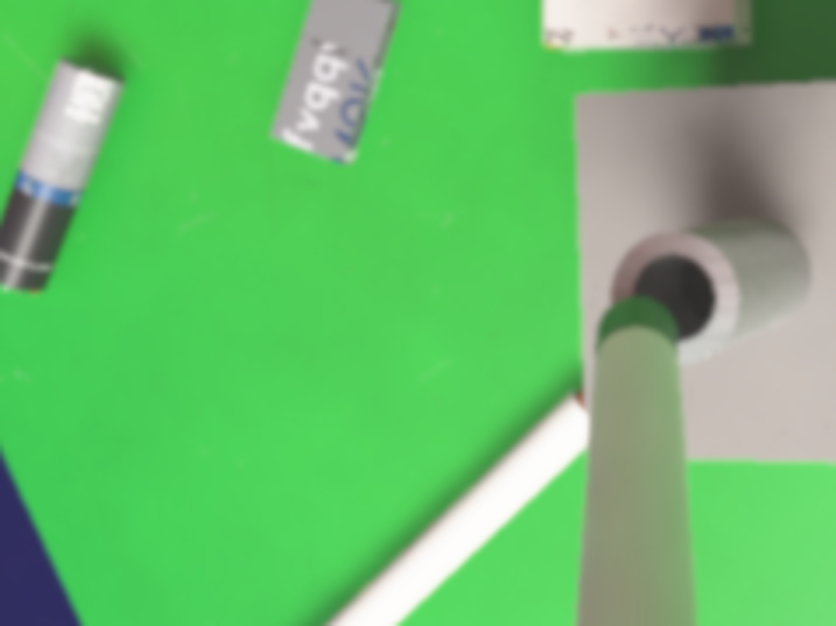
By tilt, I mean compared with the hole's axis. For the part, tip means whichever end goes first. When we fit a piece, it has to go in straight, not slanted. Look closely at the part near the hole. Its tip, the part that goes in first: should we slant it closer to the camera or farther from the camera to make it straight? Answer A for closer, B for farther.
A

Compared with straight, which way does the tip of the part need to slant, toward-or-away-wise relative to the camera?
Toward the camera

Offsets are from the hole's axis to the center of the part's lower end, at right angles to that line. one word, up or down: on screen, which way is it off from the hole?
down

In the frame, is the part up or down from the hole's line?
It's down from the line in the frame.

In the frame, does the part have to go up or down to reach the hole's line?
It has to go up in the frame.

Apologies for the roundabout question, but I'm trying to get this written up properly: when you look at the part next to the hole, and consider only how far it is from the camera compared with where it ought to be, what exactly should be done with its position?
Move it closer to the camera

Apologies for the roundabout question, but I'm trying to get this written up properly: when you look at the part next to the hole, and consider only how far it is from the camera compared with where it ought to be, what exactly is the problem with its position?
It's too far from the camera

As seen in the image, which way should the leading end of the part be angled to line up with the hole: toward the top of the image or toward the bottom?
bottom

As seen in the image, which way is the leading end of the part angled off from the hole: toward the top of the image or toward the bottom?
top

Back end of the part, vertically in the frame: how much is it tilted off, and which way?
17°, down
